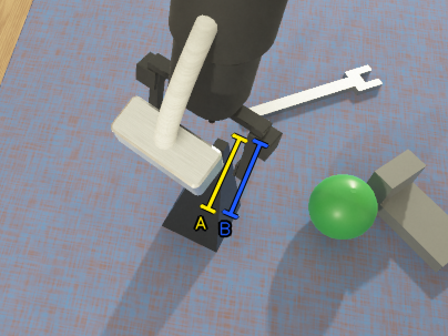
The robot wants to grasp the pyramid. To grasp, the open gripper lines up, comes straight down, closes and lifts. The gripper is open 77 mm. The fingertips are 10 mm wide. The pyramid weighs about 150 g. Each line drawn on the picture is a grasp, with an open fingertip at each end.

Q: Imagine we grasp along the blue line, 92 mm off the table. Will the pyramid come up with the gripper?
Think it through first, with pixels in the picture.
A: Open fingertips: (230, 214) and (260, 143)
Way in: clear.
Between the pads: nothing. They close 12 mm to the side of it.
Answer: No.
